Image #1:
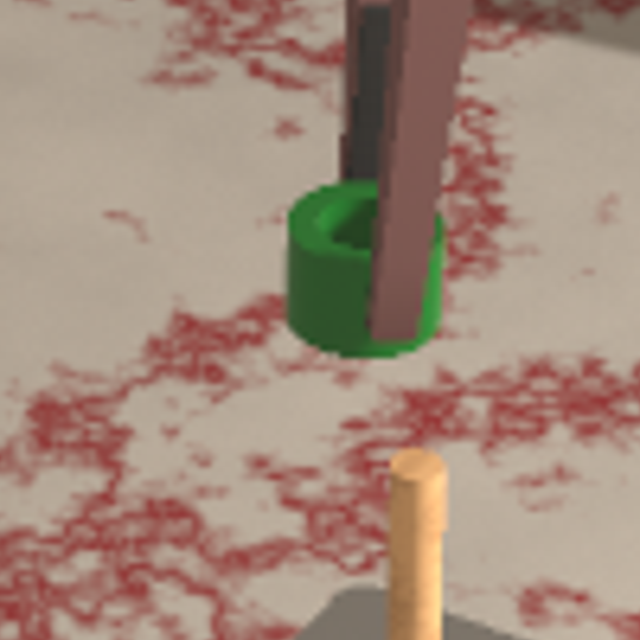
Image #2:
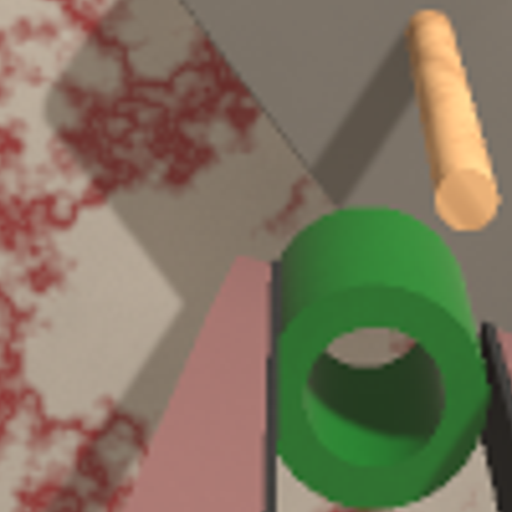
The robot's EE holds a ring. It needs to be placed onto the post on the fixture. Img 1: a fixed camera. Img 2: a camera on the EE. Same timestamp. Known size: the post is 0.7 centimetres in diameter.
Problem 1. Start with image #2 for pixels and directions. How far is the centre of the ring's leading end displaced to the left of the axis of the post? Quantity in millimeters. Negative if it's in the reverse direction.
12.1
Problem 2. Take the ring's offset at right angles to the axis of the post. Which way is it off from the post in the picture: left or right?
Left
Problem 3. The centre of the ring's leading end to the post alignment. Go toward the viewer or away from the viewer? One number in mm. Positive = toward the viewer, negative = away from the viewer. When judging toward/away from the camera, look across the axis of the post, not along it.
0.7
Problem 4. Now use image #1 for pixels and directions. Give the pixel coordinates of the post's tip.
(417, 464)
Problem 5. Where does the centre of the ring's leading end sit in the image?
(362, 317)
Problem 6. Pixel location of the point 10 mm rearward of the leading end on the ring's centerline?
(365, 250)
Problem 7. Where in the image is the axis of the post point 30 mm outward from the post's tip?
(421, 262)
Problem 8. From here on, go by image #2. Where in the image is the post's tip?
(467, 200)
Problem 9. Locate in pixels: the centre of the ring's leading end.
(366, 304)
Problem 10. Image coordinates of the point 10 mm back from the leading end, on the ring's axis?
(372, 368)
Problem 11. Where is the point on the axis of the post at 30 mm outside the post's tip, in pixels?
(507, 377)
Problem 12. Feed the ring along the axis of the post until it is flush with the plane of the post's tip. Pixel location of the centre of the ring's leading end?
(361, 220)
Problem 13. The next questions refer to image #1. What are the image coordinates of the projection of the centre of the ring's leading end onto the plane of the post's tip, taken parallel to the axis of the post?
(360, 419)
